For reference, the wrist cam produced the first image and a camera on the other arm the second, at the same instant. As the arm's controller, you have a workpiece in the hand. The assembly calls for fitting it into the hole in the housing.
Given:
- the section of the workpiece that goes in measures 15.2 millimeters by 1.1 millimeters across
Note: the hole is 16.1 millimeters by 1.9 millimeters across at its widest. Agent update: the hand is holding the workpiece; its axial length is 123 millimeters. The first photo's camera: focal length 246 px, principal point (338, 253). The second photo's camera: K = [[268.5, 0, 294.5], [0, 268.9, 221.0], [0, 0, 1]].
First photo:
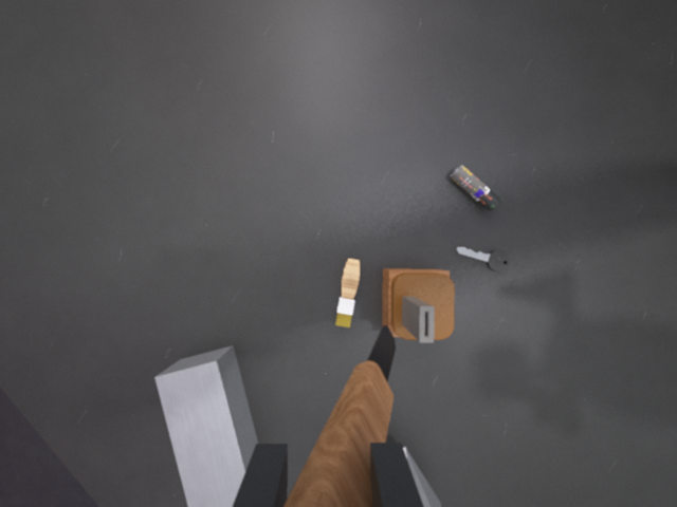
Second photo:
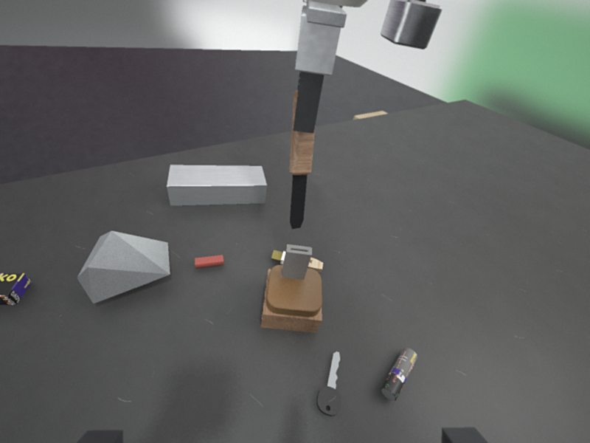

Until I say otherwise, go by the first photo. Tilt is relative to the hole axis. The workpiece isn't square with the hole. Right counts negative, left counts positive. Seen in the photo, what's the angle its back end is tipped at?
21°
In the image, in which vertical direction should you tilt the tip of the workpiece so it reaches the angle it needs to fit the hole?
Down
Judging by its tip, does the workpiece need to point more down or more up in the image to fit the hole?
down
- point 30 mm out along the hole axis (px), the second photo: (305, 226)
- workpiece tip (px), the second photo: (296, 228)
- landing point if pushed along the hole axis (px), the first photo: (389, 330)
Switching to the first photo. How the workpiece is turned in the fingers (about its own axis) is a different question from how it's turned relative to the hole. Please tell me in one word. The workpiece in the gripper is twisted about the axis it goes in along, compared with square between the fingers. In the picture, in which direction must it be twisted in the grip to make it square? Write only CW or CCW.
CW
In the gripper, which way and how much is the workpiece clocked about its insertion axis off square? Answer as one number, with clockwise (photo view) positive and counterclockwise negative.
-30°
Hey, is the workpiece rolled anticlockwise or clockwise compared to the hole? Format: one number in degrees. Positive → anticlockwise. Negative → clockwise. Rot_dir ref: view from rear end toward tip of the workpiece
29
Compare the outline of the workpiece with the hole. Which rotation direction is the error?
Counterclockwise
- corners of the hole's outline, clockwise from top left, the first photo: (425, 312), (428, 312), (428, 336), (425, 336)
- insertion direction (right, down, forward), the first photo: [-0.03, 0.00, 1.00]
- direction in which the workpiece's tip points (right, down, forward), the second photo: [-0.06, 0.93, 0.37]
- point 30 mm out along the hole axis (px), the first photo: (448, 340)
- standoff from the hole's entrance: 3.1 mm
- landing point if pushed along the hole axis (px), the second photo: (295, 230)
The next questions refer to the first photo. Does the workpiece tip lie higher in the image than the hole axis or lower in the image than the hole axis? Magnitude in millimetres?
3.8 mm lower
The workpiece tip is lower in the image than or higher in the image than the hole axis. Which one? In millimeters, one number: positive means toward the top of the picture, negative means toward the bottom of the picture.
-3.8
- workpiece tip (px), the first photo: (390, 332)
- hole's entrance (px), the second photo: (299, 249)
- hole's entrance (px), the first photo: (426, 324)
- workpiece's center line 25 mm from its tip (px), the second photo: (297, 204)
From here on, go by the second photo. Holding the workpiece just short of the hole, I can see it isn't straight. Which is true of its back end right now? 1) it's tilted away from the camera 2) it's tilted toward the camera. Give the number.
1
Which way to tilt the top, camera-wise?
Toward the camera.
